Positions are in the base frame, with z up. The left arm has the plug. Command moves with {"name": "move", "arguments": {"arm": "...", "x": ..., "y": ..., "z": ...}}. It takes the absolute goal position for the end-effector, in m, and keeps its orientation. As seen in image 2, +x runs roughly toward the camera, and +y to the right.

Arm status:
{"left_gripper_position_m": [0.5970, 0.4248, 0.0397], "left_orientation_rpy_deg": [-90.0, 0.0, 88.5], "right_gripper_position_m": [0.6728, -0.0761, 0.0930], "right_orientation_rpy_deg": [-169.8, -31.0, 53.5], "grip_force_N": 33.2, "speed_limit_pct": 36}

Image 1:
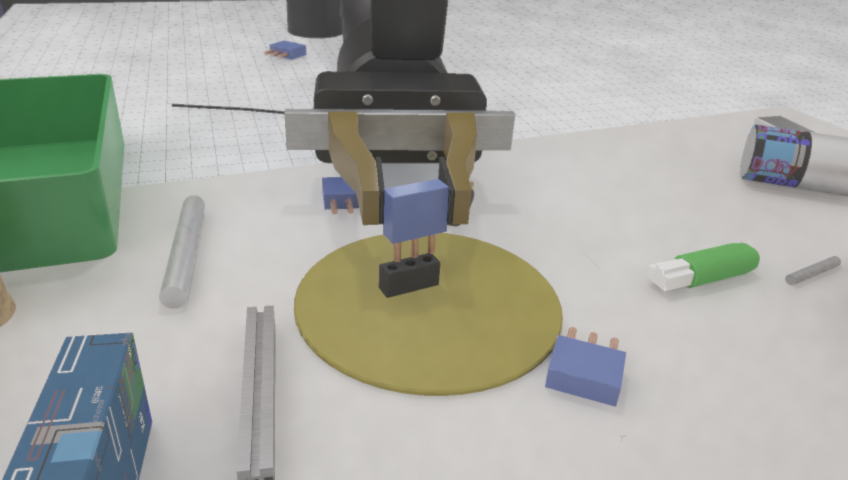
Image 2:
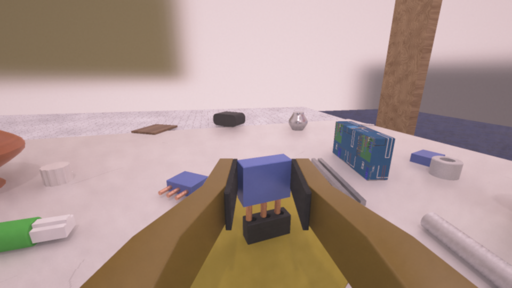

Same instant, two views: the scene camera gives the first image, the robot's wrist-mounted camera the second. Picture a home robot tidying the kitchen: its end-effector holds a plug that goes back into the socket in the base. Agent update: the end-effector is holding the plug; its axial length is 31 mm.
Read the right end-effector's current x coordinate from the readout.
0.6728 m

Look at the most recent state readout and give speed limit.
36%
